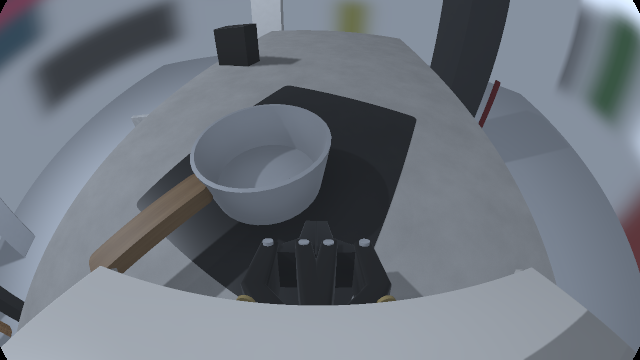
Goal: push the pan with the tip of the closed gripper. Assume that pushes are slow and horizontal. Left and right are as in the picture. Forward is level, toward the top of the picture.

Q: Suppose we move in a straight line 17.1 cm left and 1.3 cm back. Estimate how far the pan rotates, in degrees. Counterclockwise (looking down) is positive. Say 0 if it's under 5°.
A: -19
